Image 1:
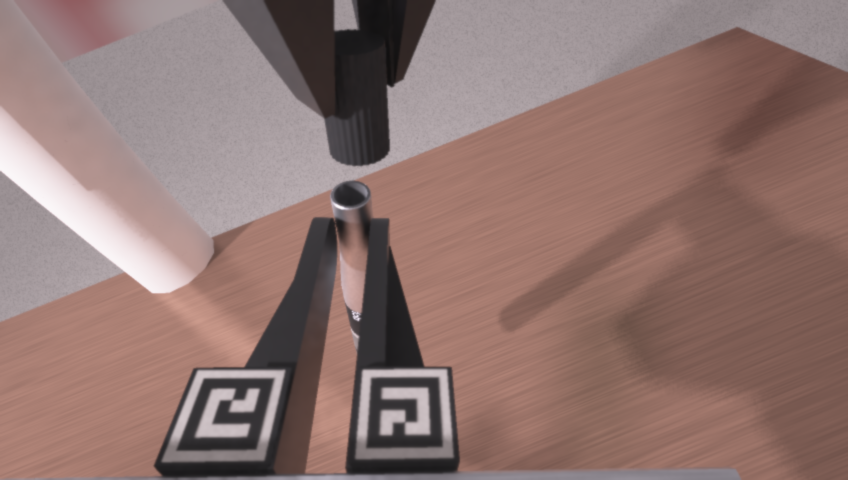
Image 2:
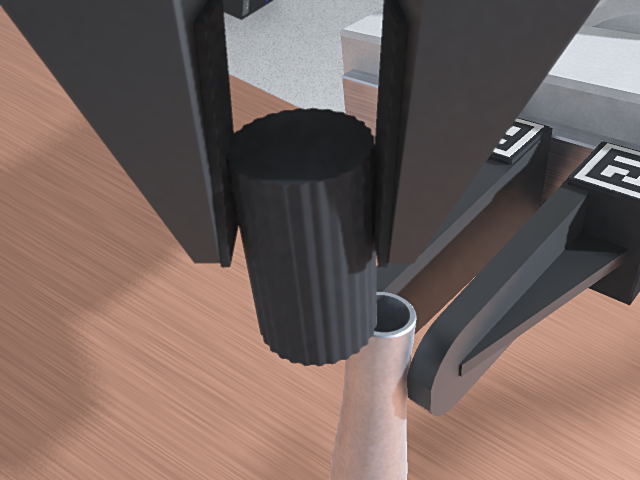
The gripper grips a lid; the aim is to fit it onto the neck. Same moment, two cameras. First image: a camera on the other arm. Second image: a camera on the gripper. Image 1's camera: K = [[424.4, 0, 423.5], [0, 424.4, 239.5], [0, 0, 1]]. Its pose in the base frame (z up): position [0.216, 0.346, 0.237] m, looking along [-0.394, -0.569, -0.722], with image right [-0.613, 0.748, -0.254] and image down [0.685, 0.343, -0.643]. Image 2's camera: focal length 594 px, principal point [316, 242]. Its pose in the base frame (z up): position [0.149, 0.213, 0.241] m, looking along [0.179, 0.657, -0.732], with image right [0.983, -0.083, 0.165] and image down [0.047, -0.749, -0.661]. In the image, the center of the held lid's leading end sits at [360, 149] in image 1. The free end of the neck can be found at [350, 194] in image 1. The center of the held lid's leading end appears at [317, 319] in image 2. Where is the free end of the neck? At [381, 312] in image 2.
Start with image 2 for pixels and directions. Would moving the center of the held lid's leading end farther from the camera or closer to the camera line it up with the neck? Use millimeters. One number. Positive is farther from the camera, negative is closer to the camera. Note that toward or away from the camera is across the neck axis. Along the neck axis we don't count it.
8.0
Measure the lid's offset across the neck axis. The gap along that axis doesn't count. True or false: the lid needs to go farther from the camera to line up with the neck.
True
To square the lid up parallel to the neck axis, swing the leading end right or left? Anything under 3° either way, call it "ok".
Left
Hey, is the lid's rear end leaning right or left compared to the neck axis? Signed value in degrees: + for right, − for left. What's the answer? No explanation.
-4
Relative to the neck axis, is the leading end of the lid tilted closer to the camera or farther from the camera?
Farther
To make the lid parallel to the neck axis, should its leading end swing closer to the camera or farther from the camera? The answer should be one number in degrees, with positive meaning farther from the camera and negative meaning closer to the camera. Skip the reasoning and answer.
-6
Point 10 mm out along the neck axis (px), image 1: [346, 164]
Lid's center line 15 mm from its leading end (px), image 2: [309, 235]
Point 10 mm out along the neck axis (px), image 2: [385, 260]
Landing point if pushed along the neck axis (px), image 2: [317, 346]
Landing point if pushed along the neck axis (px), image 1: [361, 163]
